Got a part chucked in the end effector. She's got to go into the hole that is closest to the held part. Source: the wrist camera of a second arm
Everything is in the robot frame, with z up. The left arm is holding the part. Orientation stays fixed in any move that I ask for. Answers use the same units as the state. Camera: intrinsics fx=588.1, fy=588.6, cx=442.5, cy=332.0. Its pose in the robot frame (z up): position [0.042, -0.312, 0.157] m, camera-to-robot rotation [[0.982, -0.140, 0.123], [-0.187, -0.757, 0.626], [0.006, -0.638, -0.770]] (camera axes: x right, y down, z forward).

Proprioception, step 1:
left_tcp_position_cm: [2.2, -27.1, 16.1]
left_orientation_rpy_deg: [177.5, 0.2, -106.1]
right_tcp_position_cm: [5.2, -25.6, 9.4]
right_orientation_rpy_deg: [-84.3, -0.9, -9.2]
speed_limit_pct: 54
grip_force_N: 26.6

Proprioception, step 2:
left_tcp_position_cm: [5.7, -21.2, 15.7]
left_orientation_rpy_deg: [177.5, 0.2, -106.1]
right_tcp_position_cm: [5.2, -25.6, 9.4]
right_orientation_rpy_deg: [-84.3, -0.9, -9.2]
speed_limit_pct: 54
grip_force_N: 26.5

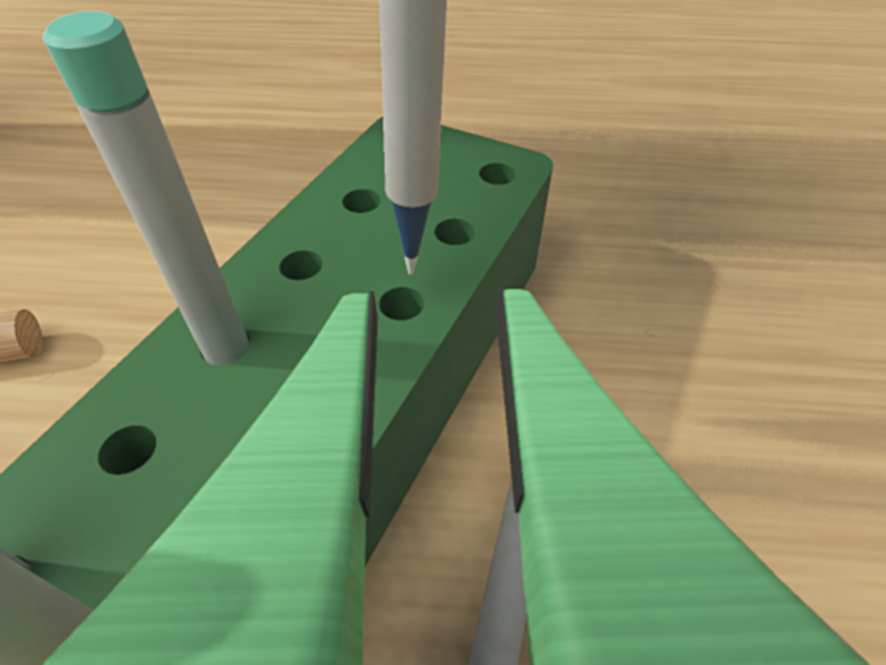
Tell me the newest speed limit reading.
54%

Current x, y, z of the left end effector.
[5.7, -21.2, 15.7]

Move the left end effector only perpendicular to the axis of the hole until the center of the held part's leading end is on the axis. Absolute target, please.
[5.4, -21.1, 15.7]
